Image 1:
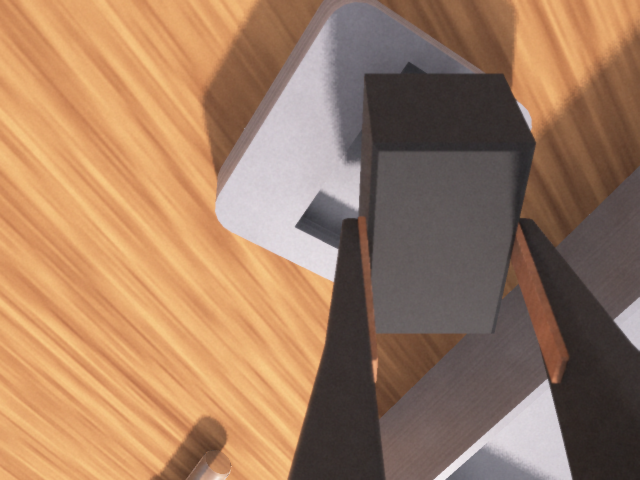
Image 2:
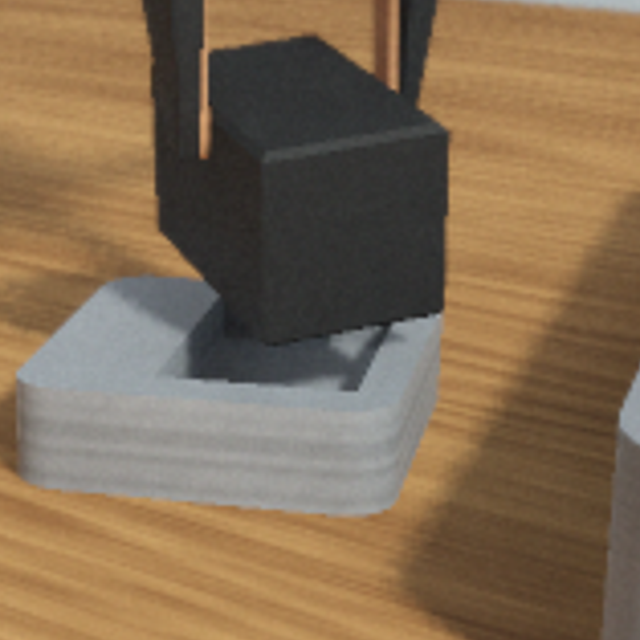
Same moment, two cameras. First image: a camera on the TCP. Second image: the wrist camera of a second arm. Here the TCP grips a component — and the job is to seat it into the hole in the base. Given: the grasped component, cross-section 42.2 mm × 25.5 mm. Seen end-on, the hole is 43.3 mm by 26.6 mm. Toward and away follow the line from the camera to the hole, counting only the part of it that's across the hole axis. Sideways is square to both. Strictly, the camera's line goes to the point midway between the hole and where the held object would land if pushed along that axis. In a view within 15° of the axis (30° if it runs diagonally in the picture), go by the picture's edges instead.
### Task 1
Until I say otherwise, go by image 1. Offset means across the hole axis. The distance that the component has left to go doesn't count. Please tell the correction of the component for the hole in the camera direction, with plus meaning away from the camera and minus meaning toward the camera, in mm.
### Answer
+3.5 mm
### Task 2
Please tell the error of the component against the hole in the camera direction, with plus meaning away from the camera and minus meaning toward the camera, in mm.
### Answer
-3.5 mm
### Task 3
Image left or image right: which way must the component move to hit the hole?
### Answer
Image left
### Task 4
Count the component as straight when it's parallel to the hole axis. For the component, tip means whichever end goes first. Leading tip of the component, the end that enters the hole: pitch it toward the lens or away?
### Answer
Away
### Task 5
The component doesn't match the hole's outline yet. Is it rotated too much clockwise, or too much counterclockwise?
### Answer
It's rotated too much counterclockwise.
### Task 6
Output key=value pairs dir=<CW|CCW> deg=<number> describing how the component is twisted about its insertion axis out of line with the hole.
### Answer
dir=CCW deg=33
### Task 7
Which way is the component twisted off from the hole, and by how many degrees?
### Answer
Counterclockwise, 33°
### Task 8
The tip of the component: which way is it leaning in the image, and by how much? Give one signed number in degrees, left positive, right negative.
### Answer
-8°
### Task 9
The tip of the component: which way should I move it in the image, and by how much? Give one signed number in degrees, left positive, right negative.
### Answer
8°
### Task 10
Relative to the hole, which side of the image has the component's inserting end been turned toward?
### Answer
Right
